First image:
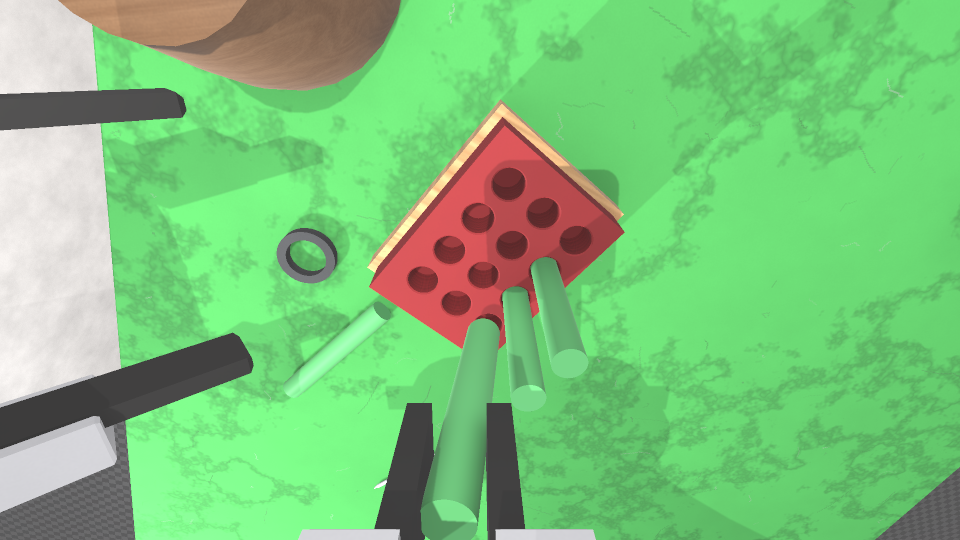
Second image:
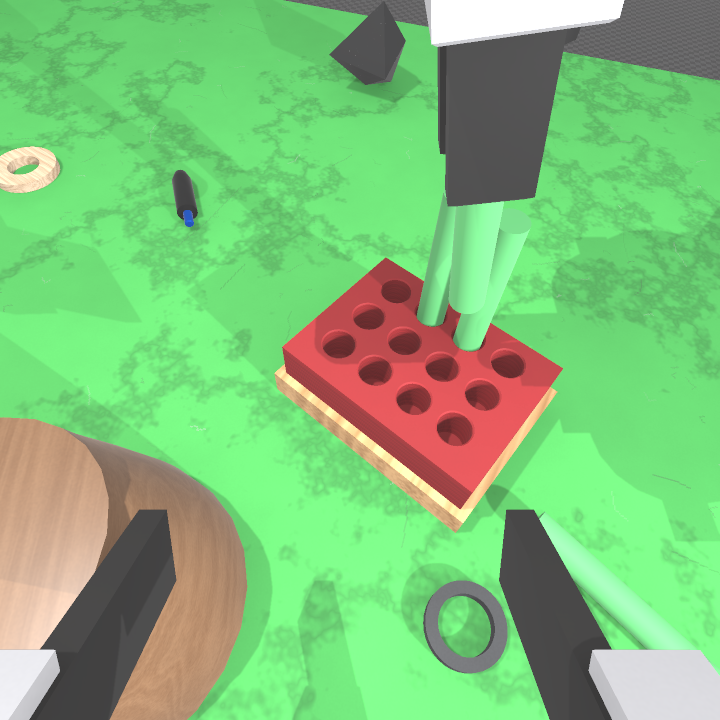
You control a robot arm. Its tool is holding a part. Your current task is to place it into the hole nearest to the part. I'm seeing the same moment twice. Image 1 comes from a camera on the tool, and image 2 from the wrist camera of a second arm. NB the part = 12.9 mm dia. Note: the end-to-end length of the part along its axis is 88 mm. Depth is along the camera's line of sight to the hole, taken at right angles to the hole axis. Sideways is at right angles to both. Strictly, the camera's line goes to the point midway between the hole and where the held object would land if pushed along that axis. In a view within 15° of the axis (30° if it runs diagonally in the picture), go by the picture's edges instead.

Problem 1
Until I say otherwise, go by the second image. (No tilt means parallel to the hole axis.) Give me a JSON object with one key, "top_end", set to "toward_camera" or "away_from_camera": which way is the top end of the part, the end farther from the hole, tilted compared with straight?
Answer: {"top_end": "toward_camera"}

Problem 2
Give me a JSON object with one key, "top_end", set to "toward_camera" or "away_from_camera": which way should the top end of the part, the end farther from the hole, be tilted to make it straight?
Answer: {"top_end": "away_from_camera"}
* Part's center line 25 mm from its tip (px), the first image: (477, 367)
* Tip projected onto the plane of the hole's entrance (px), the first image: (482, 277)

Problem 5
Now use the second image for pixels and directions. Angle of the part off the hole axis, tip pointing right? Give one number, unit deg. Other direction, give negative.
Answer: 6

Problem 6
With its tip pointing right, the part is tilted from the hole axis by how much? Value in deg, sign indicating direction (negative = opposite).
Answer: 6
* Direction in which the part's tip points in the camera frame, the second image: [0.11, 0.46, 0.88]
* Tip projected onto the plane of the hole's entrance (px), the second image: (443, 367)
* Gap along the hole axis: 46.0 mm
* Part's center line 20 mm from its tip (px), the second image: (471, 264)
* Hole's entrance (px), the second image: (442, 366)

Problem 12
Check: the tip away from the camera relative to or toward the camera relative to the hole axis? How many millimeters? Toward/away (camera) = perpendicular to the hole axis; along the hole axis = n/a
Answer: 0.0 mm

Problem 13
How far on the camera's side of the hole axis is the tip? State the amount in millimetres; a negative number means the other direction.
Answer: 0.0
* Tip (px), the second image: (466, 298)
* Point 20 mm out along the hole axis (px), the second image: (451, 339)
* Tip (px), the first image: (483, 333)
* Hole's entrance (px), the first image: (483, 275)
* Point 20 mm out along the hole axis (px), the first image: (483, 297)

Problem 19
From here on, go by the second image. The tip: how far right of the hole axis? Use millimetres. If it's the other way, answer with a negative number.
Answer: 0.8

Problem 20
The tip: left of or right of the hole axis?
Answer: Right
